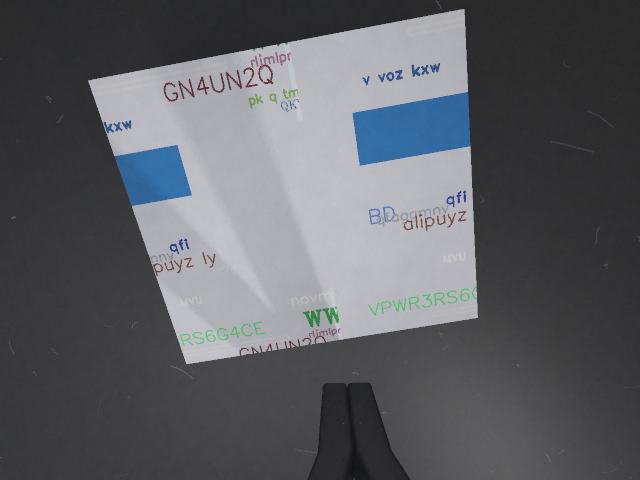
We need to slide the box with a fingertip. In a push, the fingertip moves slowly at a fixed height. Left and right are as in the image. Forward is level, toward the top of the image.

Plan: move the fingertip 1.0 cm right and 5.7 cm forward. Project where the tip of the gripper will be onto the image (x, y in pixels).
(388, 231)

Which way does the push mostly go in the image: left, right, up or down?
up

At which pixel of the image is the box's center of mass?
(306, 192)

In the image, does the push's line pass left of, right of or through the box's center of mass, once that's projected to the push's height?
Right of it

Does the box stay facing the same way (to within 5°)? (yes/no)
no
